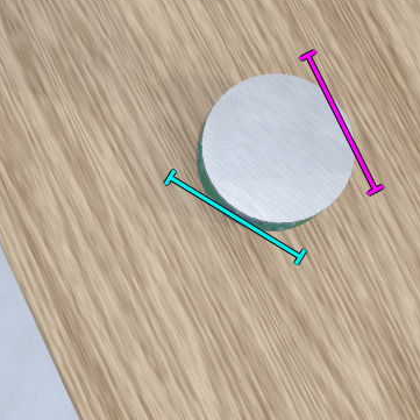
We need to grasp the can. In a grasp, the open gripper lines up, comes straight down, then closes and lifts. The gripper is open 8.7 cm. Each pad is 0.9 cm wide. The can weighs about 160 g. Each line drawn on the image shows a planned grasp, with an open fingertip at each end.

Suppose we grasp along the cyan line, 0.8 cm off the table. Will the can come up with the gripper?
No
